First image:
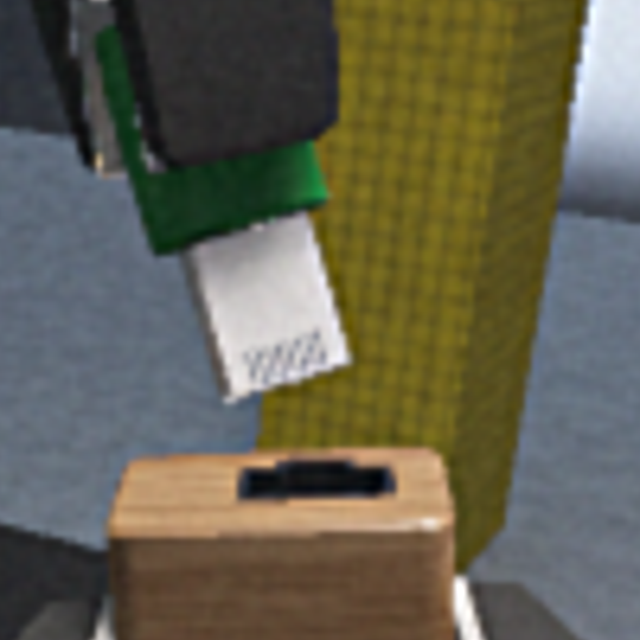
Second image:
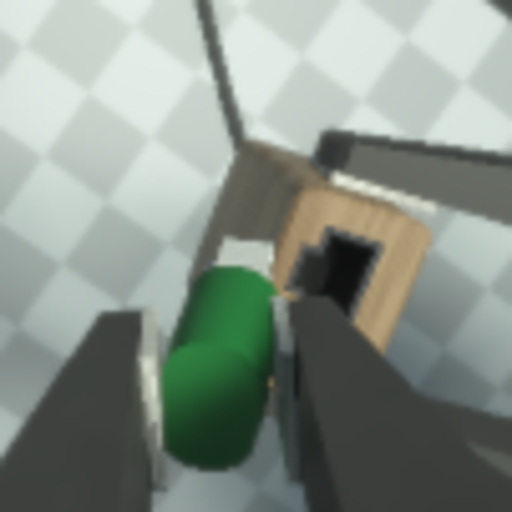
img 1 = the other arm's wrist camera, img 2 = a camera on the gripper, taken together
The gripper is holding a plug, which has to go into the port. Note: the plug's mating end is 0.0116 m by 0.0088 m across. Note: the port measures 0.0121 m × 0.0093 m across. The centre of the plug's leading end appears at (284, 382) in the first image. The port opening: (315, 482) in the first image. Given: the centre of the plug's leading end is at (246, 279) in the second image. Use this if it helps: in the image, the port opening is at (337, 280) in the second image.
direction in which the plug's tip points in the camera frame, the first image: [0.29, 0.95, 0.12]
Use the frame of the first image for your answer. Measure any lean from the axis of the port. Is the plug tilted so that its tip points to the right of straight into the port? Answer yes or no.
yes
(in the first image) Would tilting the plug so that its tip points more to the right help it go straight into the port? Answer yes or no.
no
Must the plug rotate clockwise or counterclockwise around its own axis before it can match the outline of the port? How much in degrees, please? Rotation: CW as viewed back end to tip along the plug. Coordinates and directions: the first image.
18° clockwise
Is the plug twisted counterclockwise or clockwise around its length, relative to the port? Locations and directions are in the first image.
counterclockwise
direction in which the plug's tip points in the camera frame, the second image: [0.23, -0.41, 0.88]
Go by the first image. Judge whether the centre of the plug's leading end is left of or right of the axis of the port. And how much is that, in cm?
0.3 cm left
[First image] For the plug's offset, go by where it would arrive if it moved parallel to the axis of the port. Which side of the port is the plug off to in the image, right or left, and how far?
Left, 3 mm
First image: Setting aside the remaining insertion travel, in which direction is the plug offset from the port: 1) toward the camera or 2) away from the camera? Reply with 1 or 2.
2
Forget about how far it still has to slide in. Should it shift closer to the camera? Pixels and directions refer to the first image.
Yes
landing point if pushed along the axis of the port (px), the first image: (286, 436)
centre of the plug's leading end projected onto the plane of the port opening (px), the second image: (238, 269)
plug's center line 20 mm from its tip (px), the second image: (227, 345)
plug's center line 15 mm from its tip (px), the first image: (240, 231)
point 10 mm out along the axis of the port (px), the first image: (312, 374)
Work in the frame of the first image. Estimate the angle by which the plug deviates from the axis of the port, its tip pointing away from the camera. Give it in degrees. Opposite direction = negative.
-14
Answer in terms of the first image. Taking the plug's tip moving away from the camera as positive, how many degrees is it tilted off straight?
-14°
